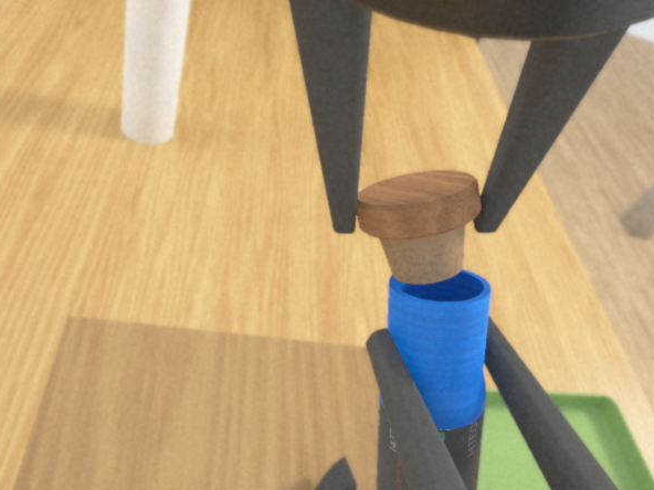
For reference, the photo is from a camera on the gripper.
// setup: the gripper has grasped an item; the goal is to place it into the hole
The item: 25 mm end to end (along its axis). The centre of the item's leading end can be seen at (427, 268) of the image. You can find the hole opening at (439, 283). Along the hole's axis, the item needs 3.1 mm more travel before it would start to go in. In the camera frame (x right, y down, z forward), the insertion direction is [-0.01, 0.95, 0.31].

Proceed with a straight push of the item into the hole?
Not yet. Swing the item's back end 11° right and 3° away from the camera, pivoting on its leading end. Shift the item 4 mm right and 3 mm toward the camera. Then slide it straight in.
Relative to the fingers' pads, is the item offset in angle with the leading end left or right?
right
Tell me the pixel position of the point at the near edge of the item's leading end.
(426, 283)
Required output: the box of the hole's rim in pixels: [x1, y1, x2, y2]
[395, 267, 483, 301]
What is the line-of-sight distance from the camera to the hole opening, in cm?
16.3 cm
